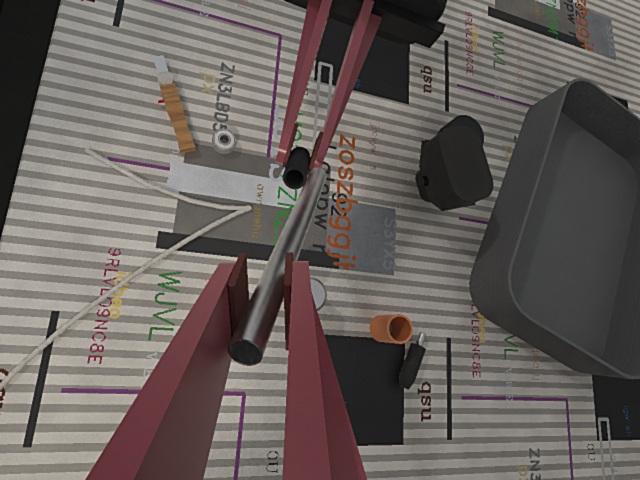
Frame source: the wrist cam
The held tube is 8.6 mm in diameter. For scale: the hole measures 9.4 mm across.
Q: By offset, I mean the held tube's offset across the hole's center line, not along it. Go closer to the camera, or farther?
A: Farther.
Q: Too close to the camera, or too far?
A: Too close.
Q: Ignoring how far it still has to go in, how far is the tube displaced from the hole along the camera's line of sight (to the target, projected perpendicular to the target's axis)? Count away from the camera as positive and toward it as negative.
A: -5.8 mm
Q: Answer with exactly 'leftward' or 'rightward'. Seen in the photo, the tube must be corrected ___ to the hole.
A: leftward
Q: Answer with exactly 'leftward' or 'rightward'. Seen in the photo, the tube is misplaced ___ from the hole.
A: rightward
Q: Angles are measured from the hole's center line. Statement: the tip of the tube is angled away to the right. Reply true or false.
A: true
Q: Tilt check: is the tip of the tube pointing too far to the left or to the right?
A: right
